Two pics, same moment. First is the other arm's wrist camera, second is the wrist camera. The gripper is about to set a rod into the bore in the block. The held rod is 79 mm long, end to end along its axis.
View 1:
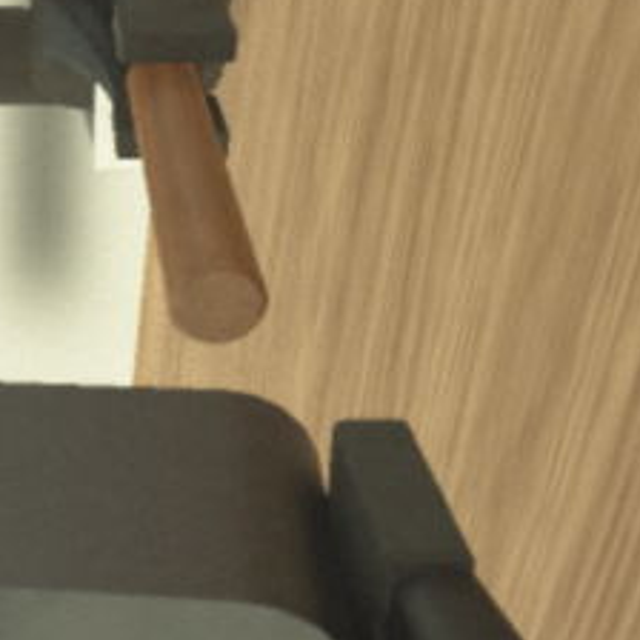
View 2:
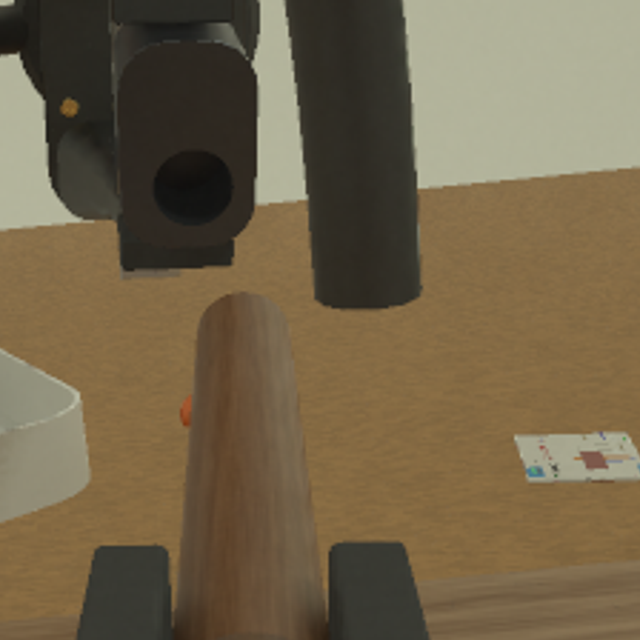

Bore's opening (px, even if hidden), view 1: (188, 513)
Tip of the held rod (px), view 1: (218, 307)
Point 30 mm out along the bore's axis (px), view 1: (188, 353)
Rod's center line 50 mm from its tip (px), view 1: (177, 142)
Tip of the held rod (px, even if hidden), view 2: (243, 333)
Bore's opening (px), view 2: (193, 188)
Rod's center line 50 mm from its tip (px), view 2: (247, 515)
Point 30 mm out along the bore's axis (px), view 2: (211, 257)
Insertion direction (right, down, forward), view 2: [-0.09, -0.45, 0.89]
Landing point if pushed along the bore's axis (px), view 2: (208, 208)
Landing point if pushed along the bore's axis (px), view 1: (231, 540)
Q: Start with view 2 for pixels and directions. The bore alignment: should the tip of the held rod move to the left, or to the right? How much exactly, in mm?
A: Left, 1.6 mm
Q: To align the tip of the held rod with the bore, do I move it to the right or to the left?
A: Left
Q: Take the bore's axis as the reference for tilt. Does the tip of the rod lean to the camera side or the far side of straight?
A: It leans to the far side, by 8°.
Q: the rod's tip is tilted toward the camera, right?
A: no
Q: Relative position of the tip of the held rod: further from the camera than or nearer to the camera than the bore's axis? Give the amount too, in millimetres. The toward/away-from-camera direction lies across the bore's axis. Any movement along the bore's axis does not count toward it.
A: Further, 4.5 mm
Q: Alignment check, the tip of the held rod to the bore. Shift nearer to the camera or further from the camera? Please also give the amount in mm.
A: Nearer, 4.5 mm
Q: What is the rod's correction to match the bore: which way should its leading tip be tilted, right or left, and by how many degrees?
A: Left, 5 degrees
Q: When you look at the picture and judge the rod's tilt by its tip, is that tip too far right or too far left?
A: The tip is too far right.
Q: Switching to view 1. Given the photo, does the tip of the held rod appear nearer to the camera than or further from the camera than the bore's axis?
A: Further
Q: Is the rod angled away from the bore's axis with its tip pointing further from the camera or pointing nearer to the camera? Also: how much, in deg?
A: Further, 7°
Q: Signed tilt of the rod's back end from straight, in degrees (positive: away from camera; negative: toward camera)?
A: -7°
